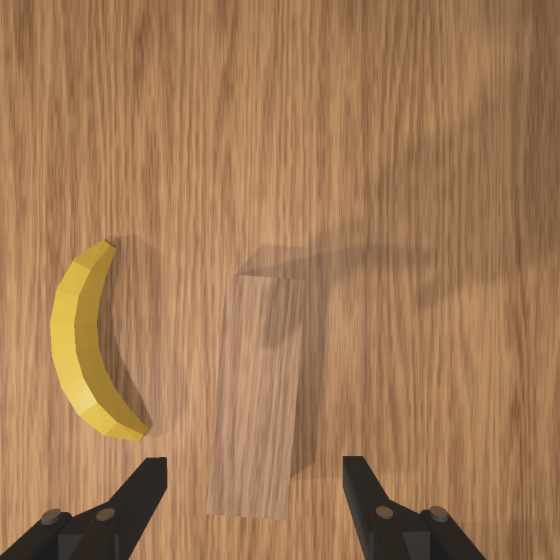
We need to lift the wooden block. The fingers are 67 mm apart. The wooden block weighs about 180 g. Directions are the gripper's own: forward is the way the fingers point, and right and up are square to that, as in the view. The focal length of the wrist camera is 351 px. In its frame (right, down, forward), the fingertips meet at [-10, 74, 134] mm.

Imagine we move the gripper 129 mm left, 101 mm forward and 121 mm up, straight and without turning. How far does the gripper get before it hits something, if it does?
All the way

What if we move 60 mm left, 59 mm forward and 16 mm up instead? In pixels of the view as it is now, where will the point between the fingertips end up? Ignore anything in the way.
[153, 385]

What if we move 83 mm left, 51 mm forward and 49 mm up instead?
[102, 327]

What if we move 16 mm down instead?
[255, 513]

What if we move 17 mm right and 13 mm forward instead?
[297, 456]

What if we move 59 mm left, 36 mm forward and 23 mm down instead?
[140, 479]

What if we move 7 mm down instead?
[255, 491]
